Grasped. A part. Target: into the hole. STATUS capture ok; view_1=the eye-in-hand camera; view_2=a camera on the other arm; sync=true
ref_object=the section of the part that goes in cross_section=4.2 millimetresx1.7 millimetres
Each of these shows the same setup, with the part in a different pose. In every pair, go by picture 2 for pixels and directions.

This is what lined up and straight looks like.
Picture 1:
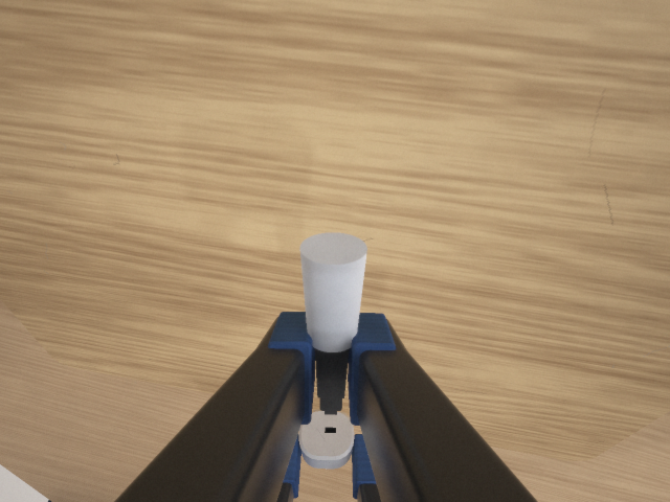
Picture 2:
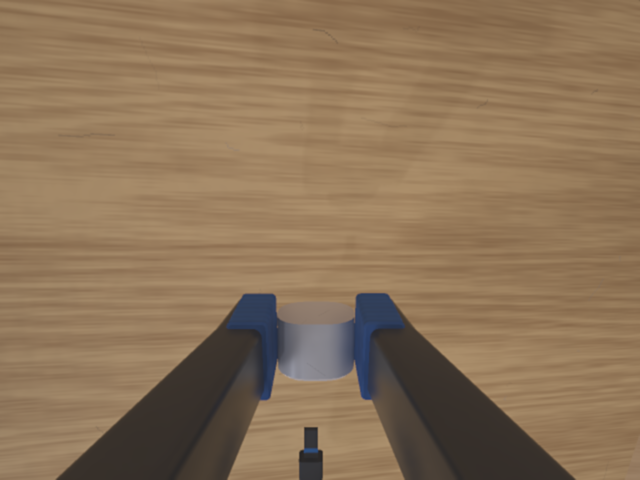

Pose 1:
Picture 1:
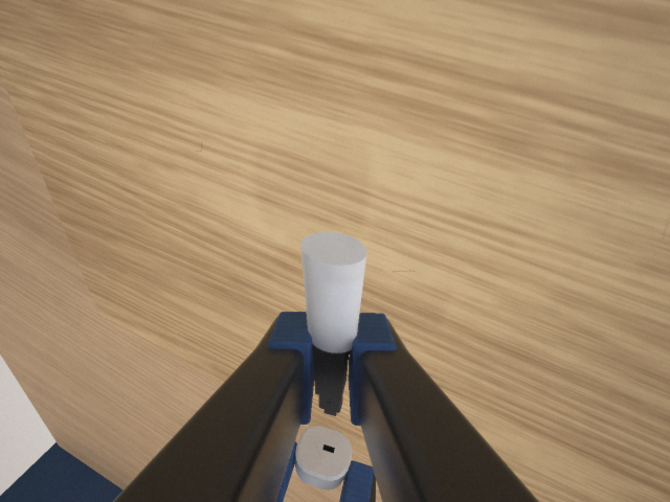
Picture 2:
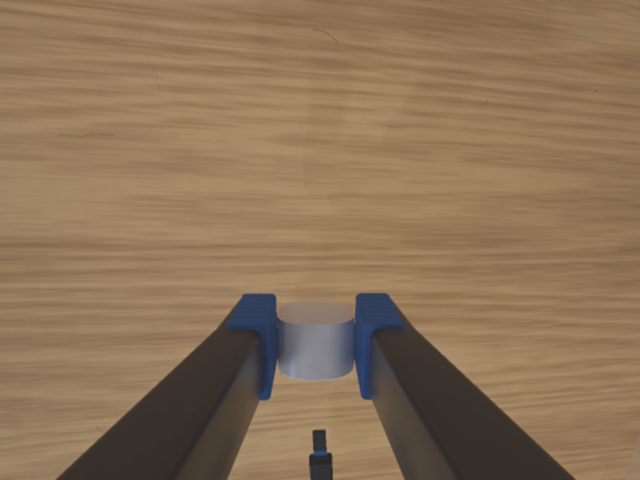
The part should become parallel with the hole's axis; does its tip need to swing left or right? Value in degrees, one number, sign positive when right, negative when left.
+4
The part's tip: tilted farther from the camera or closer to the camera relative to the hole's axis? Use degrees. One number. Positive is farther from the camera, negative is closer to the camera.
+4
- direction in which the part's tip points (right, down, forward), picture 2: [-0.06, -1.00, -0.07]
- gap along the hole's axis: 24.7 mm
